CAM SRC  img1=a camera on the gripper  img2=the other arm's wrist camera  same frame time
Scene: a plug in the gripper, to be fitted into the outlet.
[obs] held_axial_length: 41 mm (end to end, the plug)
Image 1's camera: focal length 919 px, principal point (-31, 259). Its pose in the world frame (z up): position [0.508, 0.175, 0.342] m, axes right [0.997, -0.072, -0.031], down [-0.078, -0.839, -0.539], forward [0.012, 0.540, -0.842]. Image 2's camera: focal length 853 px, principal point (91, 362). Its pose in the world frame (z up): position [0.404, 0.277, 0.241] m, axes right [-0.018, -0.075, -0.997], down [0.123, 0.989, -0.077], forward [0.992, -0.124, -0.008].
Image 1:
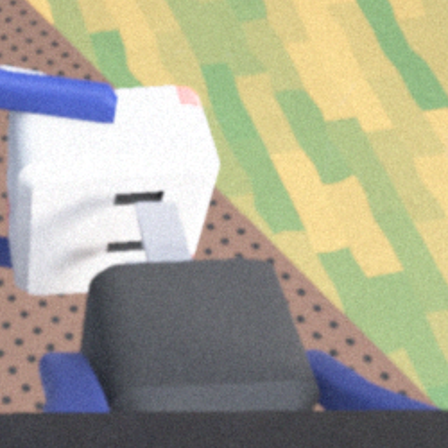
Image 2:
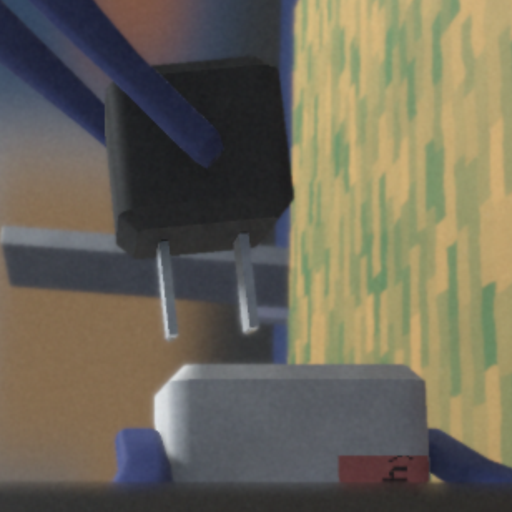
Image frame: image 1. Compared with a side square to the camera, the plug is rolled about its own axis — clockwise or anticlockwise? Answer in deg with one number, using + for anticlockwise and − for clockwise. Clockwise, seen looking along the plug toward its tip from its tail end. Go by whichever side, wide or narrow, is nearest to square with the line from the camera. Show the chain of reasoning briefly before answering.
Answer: Across its tip, its midline runs from (129, 233) to (169, 232)
Square to the camera, that would run from (129, 237) to (169, 228)
So it's rolled about 17° clockwise
Final answer: -17

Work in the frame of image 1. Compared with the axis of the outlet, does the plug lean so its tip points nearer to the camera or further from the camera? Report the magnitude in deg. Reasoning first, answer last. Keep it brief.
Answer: Tip at (149, 232)
30 mm back along its center line: (188, 390)
If it were straight, that would be at (189, 400)
The difference has a component of 9.7 px nearer to the camera
At about 3.33 px/mm, that's 9.7 / 3.33 = 2.9 mm
Its tail end leans asin(2.9 / 30) = 6° that way, so its tip points further from the camera
Final answer: further, 6 degrees

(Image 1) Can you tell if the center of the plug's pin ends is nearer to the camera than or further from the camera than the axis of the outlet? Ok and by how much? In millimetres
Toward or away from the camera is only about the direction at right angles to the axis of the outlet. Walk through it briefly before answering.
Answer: Image 1: tip at (149, 232), outlet at (134, 223)
Image 2: tip at (211, 335), outlet at (249, 377)
Let g be the gap along the axis, d the offset away from image 1's camera, and s the offset to the right in image 1
s ≈ 2.0 mm
In image 1 it looks 2.0 mm out along the axis: 0.79 g + 0.61 d = 2.0
In image 2 it looks -5.7 mm across the axis (right is positive): 0.9 d - 0.44 s = -5.7
Solving: g = 6.7 mm, d = -5.4 mm
Final answer: nearer, 5.4 mm

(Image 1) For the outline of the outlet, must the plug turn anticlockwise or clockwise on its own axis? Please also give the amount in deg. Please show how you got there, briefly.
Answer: Across its tip, its midline runs from (129, 233) to (169, 232)
Matched to the outlet, that would run from (129, 233) to (169, 231)
So it's rolled about 1° clockwise
Final answer: anticlockwise, 1 degree
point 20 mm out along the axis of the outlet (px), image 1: (157, 322)
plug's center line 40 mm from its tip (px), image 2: (185, 96)
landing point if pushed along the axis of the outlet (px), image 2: (212, 377)
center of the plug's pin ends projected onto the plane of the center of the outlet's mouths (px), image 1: (141, 200)
